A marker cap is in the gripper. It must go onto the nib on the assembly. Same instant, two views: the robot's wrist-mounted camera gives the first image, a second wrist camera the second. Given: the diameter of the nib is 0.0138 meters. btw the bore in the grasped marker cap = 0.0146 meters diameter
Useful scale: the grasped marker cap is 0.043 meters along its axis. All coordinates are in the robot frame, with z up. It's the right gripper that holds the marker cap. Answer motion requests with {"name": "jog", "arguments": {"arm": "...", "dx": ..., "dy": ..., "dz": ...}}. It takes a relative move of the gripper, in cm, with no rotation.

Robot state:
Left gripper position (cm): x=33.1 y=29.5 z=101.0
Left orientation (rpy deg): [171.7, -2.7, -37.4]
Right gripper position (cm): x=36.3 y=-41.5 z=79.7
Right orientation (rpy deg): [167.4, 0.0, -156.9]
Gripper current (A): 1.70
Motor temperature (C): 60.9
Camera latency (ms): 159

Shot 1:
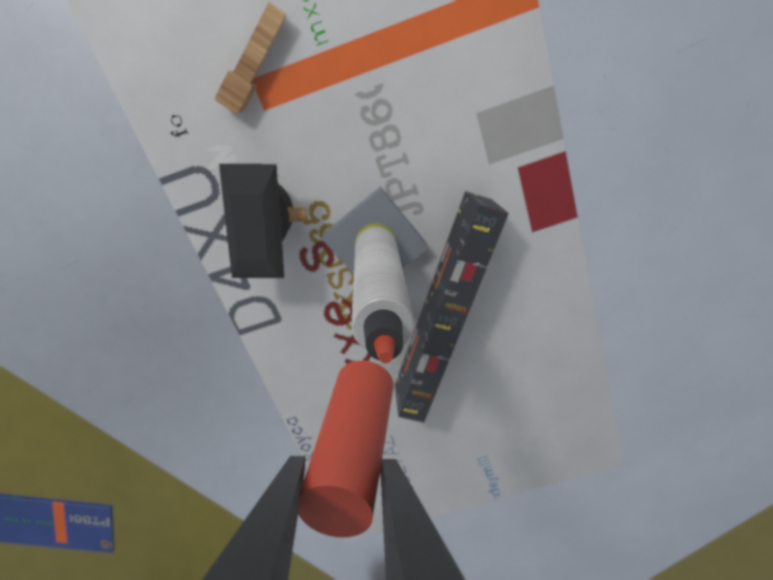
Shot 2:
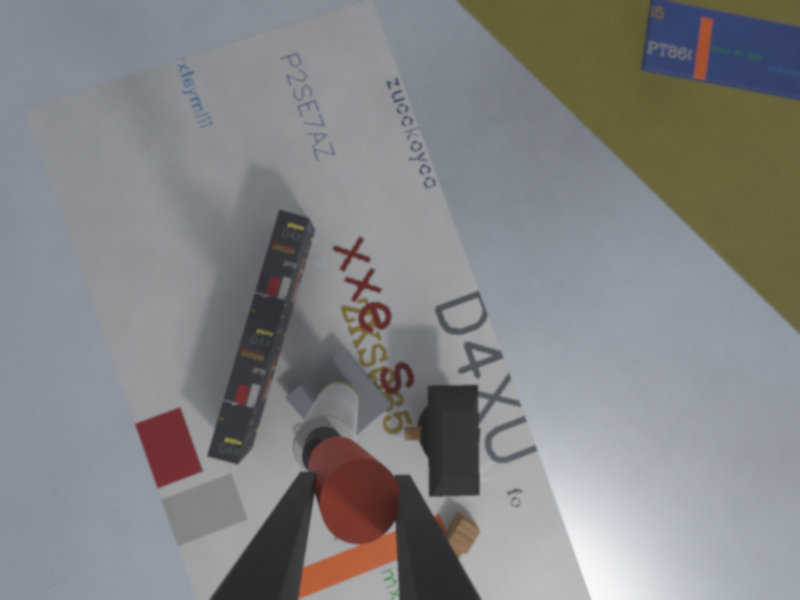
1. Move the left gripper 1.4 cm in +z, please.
{"name": "jog", "arguments": {"arm": "left", "dx": 0.0, "dy": 0.0, "dz": 1.4}}
